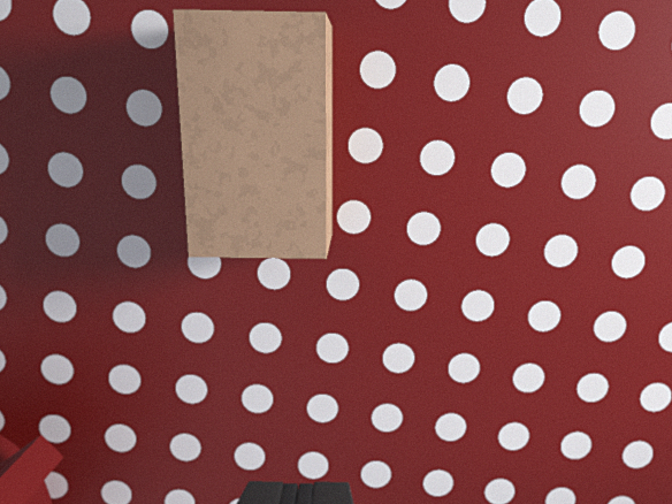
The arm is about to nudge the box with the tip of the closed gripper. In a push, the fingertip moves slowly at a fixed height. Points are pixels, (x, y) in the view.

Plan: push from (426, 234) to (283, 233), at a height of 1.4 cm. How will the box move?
It slides, and turns clockwise by about 45° (seen from above).
